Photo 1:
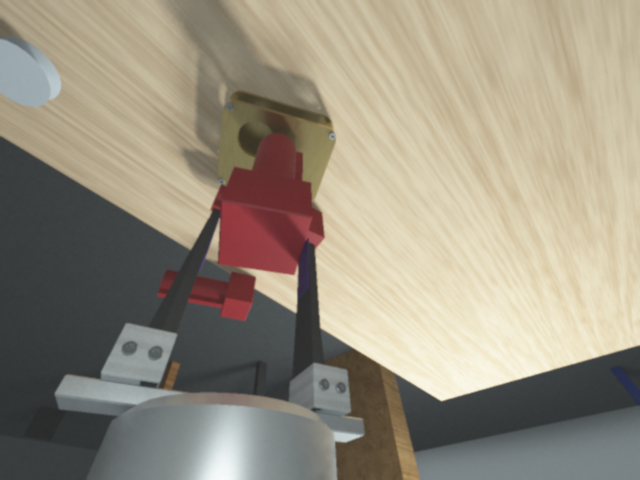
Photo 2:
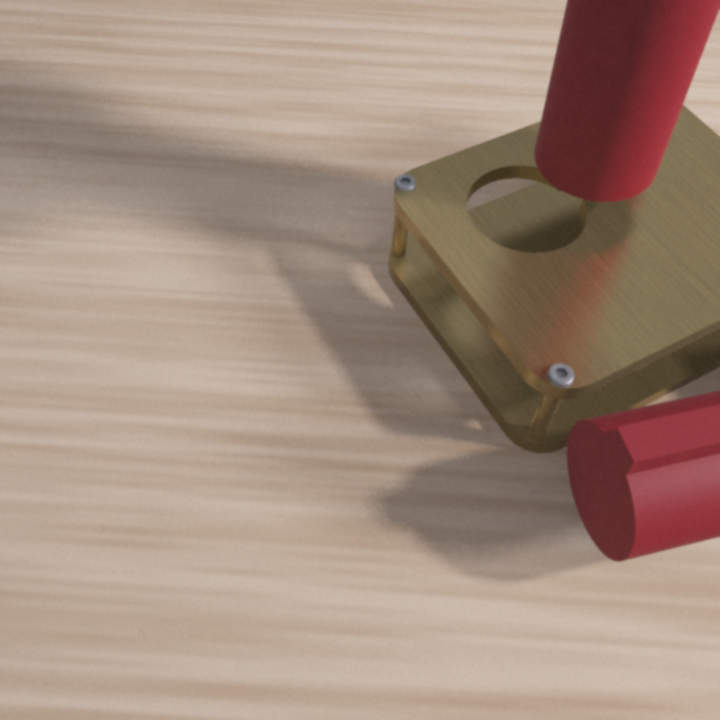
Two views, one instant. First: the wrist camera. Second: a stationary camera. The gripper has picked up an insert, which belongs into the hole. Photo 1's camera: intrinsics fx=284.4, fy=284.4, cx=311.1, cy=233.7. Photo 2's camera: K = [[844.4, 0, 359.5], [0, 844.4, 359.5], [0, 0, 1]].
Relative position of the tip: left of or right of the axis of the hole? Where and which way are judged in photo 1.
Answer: Right

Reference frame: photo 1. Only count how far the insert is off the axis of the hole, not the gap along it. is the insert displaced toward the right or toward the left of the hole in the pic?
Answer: toward the right
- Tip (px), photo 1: (277, 151)
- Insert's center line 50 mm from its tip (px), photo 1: (273, 177)
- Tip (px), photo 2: (595, 158)
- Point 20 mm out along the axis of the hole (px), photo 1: (253, 149)
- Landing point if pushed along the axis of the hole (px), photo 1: (278, 147)

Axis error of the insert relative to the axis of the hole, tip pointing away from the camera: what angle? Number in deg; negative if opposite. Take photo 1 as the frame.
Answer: 1

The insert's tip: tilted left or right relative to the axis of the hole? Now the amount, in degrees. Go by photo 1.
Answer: Right, 1°
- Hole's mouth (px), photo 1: (256, 140)
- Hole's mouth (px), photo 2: (526, 207)

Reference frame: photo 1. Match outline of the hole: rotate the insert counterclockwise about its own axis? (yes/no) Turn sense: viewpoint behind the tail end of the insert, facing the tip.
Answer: No

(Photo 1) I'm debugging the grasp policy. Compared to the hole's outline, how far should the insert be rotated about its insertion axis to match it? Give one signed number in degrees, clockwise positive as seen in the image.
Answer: 3°
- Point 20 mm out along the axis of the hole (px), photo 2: (540, 156)
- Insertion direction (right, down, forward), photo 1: [-0.03, -0.66, 0.75]
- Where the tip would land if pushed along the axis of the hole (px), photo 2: (586, 185)

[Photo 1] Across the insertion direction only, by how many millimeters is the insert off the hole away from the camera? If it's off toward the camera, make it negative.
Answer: +0.9 mm

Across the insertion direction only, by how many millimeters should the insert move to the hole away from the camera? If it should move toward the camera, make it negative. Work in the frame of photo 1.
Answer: -0.9 mm

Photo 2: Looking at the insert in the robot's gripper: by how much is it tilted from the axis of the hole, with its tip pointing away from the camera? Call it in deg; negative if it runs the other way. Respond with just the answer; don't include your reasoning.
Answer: 0
